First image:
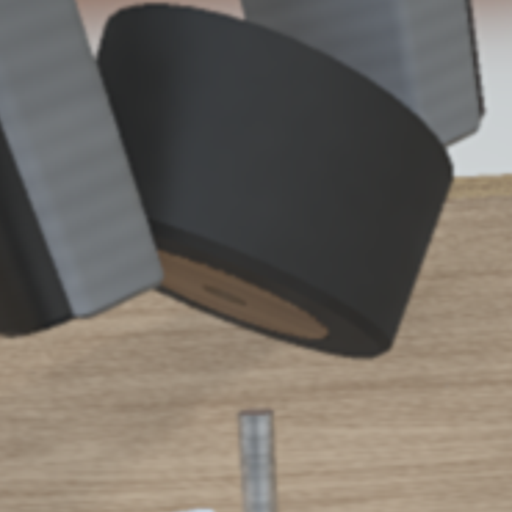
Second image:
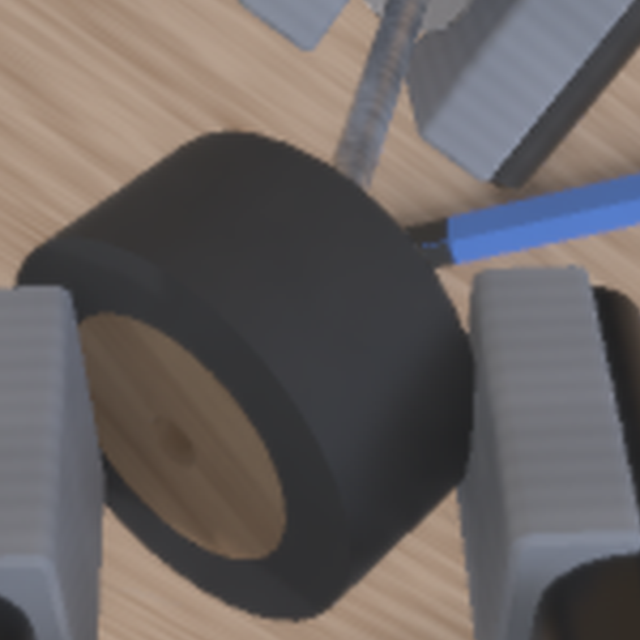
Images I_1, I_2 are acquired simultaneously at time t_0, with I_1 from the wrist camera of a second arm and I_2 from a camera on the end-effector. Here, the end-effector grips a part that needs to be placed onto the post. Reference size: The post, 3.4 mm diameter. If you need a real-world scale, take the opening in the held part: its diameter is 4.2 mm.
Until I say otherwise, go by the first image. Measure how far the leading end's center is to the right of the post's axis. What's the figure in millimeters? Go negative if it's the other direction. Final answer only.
-2
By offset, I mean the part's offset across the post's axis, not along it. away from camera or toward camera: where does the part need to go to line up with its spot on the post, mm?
toward camera, 3 mm
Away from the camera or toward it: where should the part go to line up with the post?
Toward it
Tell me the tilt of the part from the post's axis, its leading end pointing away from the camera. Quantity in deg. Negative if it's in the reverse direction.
-15
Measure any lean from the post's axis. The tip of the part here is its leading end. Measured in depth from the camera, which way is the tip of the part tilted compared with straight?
Toward the camera
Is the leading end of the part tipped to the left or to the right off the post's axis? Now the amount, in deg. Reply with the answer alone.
Left, 23 degrees
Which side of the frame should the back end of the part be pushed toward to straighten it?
Left
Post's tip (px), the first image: x=255, y=412
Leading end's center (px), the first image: x=223, y=295
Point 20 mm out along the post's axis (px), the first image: x=242, y=156
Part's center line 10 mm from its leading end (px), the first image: x=261, y=177
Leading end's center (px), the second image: x=314, y=325
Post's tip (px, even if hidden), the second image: x=342, y=198
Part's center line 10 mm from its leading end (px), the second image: x=222, y=401
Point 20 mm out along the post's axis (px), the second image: x=277, y=391
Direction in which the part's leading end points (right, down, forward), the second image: [0.65, -0.61, 0.45]
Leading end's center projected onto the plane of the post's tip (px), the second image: x=342, y=238
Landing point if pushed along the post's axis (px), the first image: x=230, y=407
